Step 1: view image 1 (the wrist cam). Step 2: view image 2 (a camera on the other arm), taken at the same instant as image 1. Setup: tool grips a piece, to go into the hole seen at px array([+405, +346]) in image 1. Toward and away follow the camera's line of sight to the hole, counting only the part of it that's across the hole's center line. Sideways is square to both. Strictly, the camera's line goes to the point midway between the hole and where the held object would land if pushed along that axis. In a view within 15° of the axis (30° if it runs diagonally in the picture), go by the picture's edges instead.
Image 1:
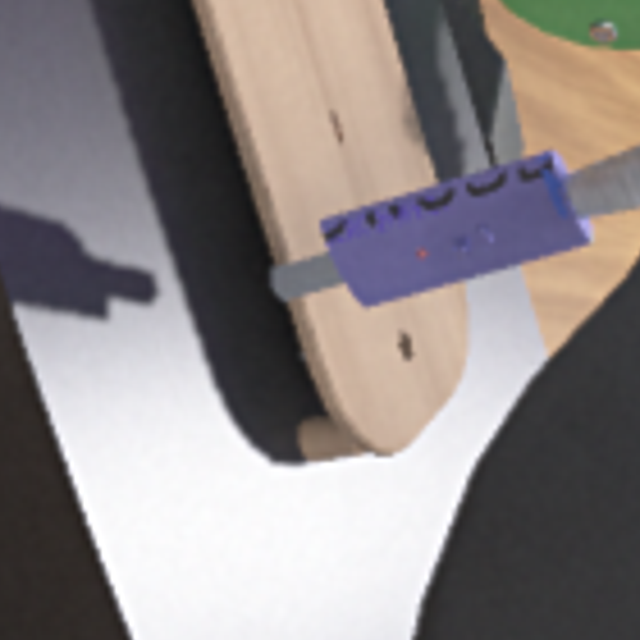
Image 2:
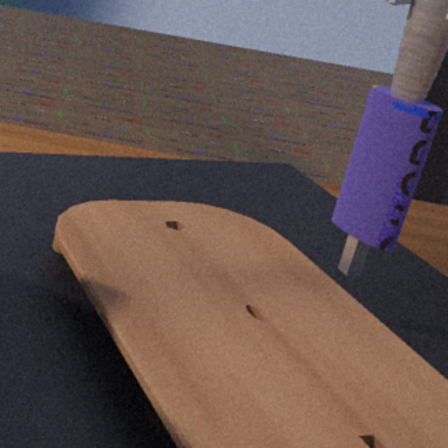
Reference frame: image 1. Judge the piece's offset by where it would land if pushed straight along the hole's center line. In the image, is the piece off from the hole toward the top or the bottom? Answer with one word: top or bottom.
top

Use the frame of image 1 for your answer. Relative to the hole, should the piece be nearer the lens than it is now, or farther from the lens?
Farther

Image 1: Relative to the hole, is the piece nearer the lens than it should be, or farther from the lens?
Nearer

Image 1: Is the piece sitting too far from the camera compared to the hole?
No

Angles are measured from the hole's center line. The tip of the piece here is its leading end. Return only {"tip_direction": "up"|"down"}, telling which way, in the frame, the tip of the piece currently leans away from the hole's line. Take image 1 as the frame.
{"tip_direction": "down"}

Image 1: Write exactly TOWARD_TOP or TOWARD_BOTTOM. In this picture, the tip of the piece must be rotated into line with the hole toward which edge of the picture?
TOWARD_TOP

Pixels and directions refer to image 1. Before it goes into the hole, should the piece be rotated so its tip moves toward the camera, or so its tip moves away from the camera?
It should be rotated so its tip moves away from the camera.
